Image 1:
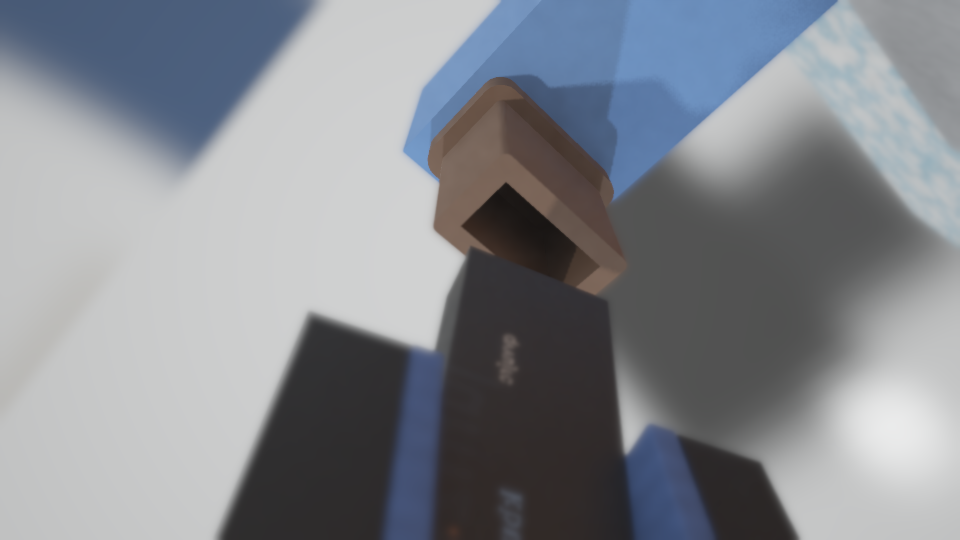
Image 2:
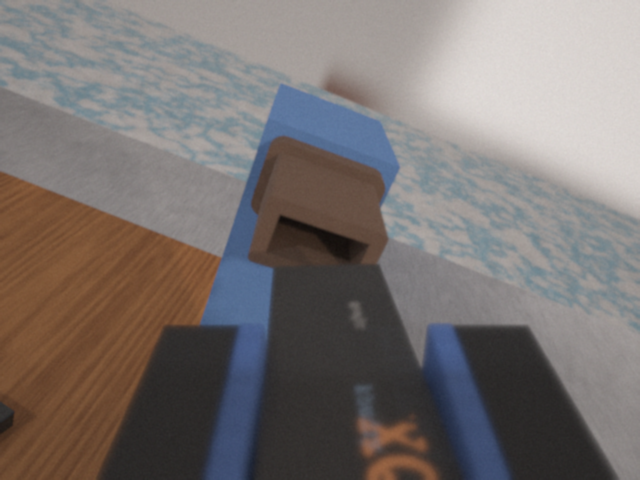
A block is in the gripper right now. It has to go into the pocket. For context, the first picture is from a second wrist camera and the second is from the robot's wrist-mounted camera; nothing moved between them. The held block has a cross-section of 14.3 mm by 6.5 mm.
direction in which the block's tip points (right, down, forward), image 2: [-0.05, -0.37, 0.93]
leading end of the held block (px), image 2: (326, 285)
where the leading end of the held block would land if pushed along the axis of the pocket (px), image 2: (325, 246)
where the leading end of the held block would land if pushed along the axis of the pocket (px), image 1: (520, 244)
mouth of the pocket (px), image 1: (531, 246)
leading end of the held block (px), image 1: (526, 296)
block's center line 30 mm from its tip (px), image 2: (350, 453)
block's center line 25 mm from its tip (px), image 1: (513, 518)

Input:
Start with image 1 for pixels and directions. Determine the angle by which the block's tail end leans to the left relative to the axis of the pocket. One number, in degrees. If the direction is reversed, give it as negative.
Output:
+6

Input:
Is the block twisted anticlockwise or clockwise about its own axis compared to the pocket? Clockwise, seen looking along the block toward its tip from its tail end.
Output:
anticlockwise
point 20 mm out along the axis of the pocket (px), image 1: (546, 353)
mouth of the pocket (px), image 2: (317, 248)
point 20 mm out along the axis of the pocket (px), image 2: (317, 328)

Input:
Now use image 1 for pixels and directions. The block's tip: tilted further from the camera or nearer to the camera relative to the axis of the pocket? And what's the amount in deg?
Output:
nearer, 4°

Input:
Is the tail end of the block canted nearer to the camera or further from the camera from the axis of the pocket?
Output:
further

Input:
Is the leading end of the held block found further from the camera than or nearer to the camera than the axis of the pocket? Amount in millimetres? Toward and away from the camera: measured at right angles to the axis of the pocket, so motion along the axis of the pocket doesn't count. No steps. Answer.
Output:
nearer, 0.4 mm
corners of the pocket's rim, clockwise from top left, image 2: (279, 214), (370, 244), (352, 280), (265, 252)
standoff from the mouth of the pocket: 11.0 mm
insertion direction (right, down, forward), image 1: [0.01, -0.48, 0.87]

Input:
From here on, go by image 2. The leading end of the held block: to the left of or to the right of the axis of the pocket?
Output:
right
